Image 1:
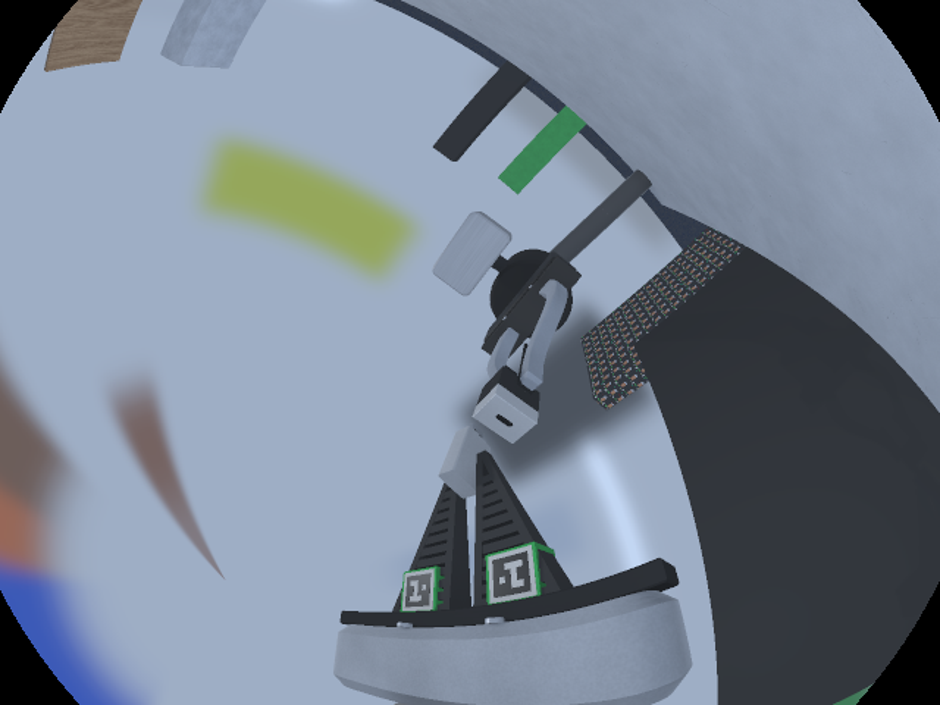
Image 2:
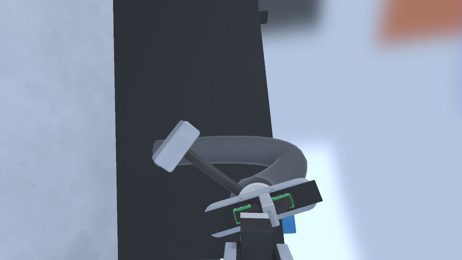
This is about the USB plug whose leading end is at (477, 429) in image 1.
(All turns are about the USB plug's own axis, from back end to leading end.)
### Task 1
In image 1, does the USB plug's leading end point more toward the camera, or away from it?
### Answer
Away
